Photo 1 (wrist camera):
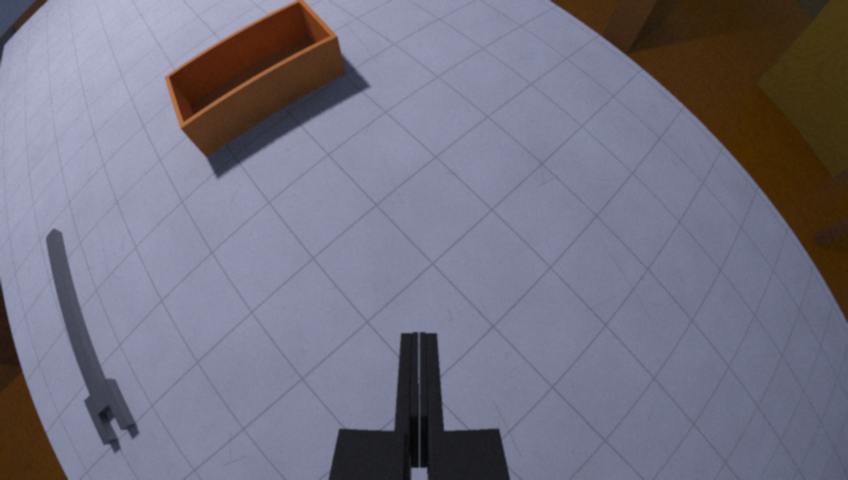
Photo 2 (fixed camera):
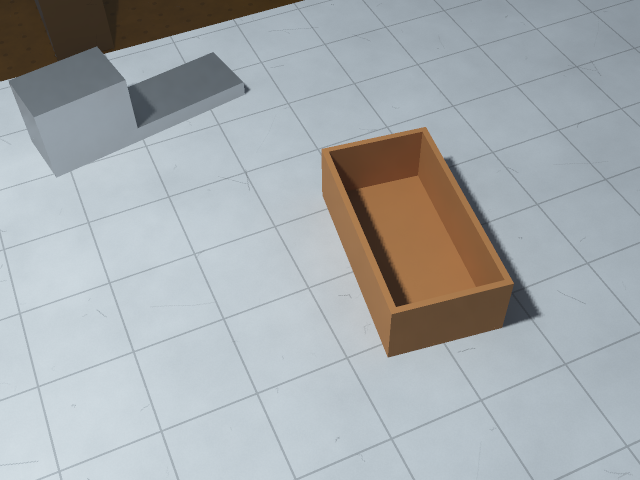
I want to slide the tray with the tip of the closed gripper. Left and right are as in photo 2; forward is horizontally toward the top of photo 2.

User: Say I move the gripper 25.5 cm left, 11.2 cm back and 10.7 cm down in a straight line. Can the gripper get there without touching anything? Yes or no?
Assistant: No
